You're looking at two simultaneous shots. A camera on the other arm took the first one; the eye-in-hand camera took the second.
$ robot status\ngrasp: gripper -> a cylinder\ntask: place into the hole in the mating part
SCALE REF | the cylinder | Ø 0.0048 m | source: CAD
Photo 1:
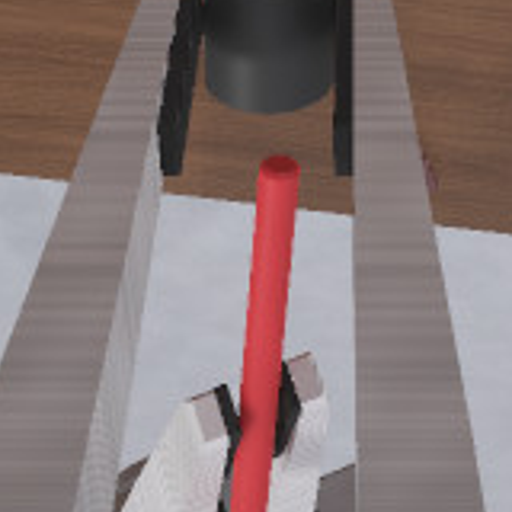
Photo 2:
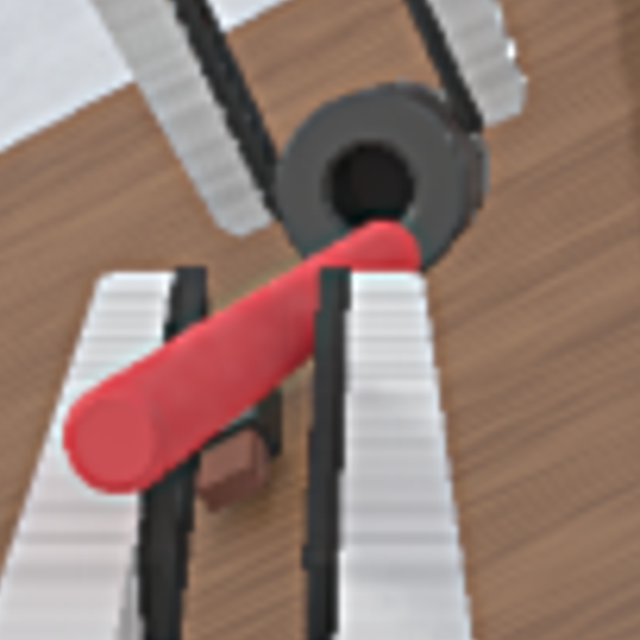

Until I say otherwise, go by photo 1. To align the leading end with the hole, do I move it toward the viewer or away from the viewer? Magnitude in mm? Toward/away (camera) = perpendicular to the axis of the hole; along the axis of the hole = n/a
toward, 4.1 mm

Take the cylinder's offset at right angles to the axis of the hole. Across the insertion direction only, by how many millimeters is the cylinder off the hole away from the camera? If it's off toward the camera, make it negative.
+4.1 mm

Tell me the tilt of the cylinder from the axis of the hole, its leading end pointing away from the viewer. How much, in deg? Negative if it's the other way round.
0

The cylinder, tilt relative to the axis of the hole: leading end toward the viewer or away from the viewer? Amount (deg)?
0°

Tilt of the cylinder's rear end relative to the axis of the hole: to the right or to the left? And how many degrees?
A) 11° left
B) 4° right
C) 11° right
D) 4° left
D

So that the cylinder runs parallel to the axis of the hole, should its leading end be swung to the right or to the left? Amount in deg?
left, 4°
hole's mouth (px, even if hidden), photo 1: (269, 79)
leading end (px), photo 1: (280, 163)
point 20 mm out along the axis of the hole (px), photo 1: (268, 231)
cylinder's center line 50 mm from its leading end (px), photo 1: (249, 496)
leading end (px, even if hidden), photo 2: (385, 257)
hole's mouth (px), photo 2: (370, 189)
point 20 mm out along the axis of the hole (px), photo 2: (334, 213)
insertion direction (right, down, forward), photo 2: [0.11, 0.03, 0.99]
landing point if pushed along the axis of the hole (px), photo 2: (406, 237)
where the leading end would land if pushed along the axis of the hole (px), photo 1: (280, 59)
